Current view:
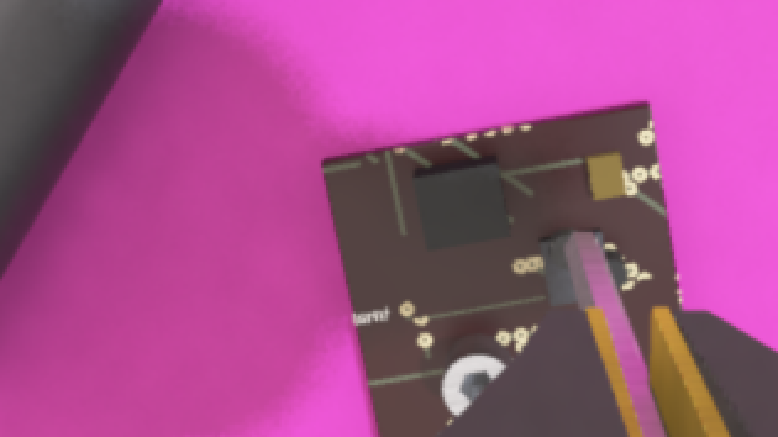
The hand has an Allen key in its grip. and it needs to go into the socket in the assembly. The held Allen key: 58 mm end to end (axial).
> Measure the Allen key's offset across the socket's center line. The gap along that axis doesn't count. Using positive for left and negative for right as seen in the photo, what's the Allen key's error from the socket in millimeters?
-13 mm
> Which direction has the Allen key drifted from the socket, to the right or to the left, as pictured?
It has drifted to the right.
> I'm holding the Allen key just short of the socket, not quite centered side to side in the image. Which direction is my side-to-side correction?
Leftward.
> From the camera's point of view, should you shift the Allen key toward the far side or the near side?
The far side
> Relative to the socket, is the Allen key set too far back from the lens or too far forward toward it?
Too far forward toward the lens, 18 mm.
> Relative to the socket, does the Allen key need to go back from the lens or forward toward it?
Back from the lens, 18 mm.
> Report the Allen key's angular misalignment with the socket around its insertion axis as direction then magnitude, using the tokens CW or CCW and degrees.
CW 10.4
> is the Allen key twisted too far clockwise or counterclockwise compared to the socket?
clockwise
